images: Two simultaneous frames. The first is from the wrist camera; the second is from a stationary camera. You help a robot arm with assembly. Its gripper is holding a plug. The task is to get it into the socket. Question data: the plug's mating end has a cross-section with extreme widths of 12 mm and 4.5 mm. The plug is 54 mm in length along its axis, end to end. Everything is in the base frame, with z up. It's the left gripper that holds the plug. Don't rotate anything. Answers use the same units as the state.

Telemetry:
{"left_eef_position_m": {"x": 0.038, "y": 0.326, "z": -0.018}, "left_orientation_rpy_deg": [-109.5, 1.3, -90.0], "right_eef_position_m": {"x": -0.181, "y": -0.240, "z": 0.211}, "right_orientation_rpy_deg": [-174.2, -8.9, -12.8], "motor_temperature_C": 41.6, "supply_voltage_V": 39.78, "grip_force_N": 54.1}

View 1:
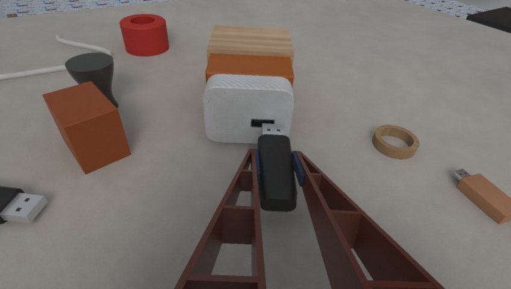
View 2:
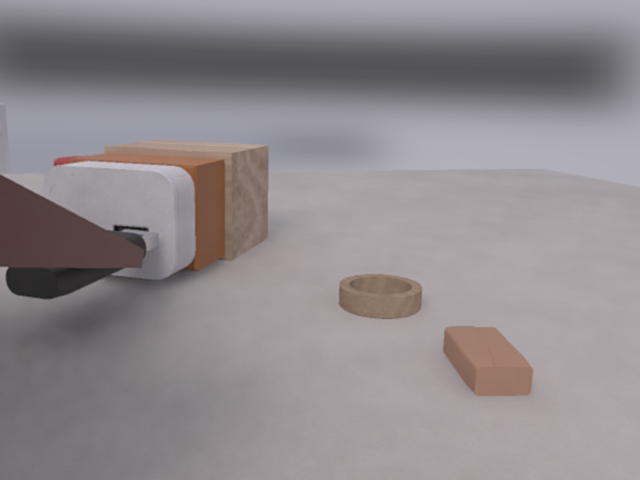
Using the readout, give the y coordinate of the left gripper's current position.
0.326
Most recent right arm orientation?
[-174.2, -8.9, -12.8]
